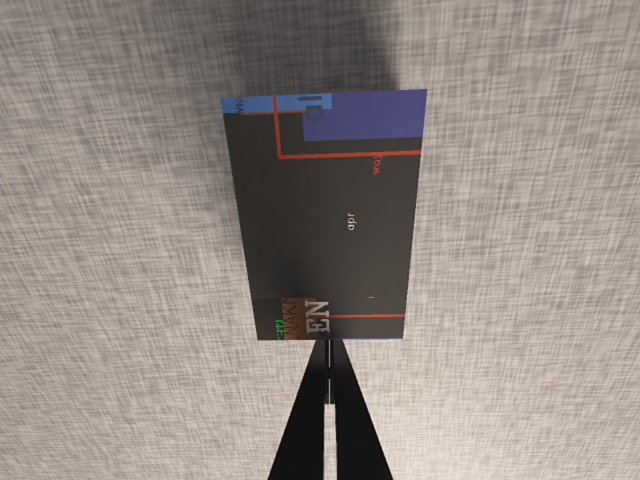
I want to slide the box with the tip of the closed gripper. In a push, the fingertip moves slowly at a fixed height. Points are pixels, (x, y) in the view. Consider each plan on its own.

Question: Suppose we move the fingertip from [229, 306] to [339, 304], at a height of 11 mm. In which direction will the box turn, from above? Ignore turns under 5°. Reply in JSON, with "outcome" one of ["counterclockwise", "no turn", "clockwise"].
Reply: {"outcome": "counterclockwise"}

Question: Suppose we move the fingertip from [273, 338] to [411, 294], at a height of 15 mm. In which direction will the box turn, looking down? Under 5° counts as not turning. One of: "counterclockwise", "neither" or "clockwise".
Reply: counterclockwise

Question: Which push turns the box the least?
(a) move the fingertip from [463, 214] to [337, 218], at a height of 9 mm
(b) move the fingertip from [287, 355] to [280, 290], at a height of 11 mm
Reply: (a)

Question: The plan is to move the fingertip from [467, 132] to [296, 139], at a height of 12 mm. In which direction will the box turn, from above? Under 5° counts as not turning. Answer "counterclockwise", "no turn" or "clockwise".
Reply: counterclockwise

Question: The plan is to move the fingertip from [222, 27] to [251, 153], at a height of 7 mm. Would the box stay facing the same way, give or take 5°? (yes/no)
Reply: no

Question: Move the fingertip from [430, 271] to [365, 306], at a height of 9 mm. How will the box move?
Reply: It slides, and turns clockwise by about 20° (seen from above).
